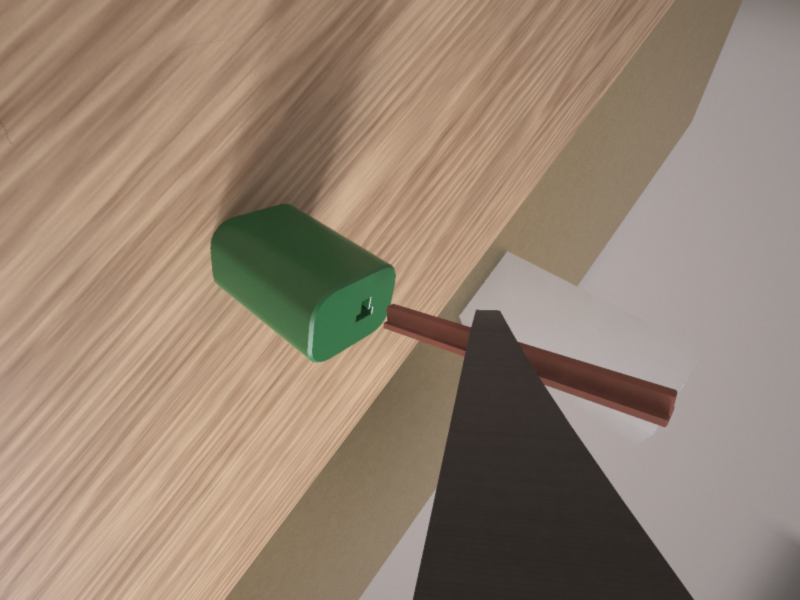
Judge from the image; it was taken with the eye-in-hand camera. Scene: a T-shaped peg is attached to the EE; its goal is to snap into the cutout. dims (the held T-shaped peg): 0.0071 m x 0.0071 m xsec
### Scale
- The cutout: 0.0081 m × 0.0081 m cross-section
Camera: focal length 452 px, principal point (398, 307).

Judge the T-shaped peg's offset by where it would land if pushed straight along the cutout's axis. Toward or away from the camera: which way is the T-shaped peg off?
Toward the camera
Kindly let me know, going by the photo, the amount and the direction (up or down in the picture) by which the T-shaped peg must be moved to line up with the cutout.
Down, 3.0 mm
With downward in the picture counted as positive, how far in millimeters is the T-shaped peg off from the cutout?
-3.0 mm
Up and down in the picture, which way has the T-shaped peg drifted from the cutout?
Up
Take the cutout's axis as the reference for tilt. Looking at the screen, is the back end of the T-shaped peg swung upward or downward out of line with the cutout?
upward
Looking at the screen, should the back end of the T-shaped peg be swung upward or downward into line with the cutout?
downward
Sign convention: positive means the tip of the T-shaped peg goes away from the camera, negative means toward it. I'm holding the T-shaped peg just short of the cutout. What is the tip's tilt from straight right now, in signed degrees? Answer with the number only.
12
